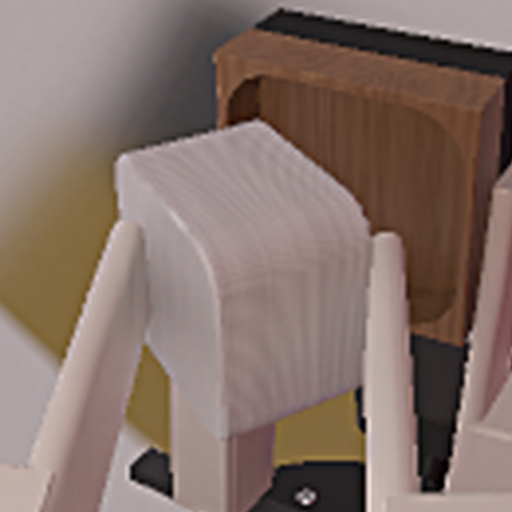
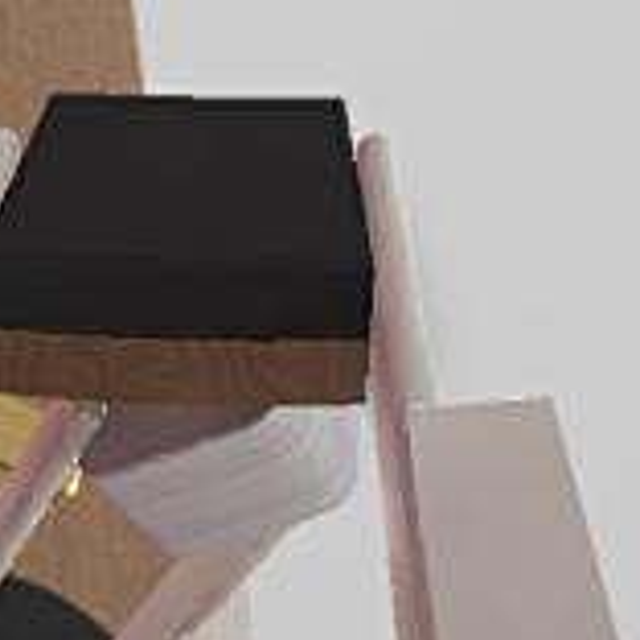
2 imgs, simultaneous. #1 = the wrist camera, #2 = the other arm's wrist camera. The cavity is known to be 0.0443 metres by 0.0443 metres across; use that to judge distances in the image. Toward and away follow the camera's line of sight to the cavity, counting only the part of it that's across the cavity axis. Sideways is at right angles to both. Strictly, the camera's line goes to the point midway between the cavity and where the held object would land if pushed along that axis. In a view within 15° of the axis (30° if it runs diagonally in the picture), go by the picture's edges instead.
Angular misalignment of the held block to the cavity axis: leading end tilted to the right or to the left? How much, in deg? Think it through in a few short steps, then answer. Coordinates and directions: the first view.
Leading end at (307, 252)
20 mm back along its center line: (191, 290)
If it were straight, that would be at (239, 324)
The difference has a component of 59.6 px to the left
At about 6.84 px/mm, that's 59.6 / 6.84 = 8.7 mm
Its back end leans asin(8.7 / 20) = 26° that way, so its leading end points to the right
Final answer: Right, 26°
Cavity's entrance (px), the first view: (339, 205)
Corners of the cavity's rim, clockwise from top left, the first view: (223, 64), (468, 118), (452, 337), (236, 270)
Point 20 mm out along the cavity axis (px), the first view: (280, 267)
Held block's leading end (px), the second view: (180, 372)
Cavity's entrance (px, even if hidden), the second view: (190, 301)
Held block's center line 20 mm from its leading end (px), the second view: (246, 445)
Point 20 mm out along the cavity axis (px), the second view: (194, 396)
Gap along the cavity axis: 15.4 mm
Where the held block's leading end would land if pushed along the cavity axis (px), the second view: (176, 298)
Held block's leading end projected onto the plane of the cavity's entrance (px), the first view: (350, 205)
